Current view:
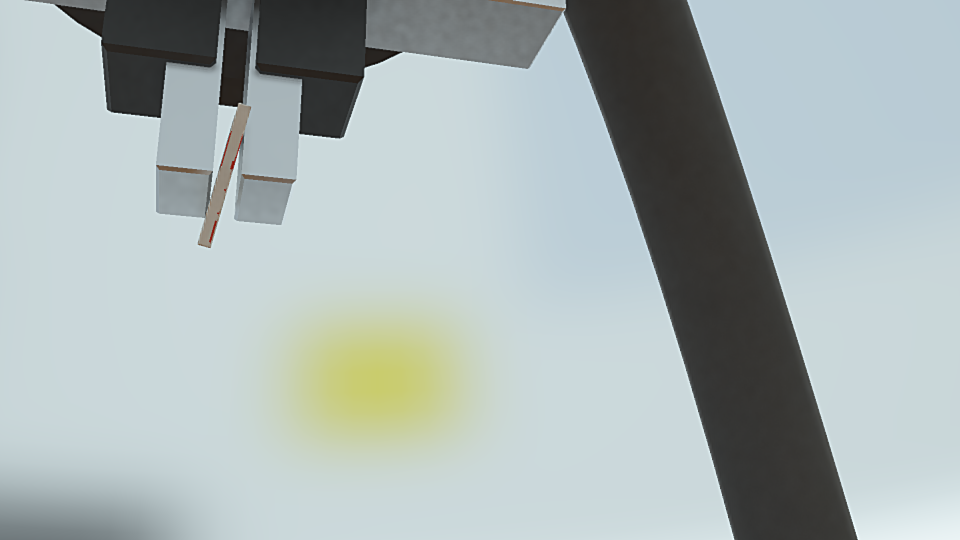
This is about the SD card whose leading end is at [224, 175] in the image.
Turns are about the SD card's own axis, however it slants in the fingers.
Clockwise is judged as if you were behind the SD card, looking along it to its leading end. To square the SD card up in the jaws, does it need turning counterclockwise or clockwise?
clockwise
